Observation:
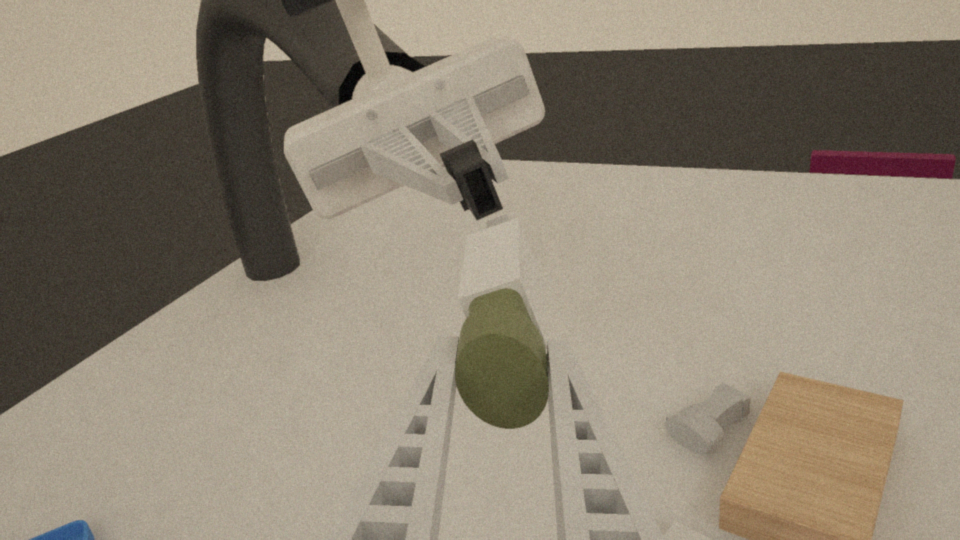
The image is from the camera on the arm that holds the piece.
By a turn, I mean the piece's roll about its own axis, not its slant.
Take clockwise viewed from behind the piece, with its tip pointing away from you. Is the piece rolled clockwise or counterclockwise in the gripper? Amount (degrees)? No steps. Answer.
22° counterclockwise
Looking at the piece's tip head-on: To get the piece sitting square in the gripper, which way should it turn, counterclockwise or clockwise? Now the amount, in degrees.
22° counterclockwise
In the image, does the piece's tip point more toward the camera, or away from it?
away
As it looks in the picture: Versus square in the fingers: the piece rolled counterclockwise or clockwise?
counterclockwise
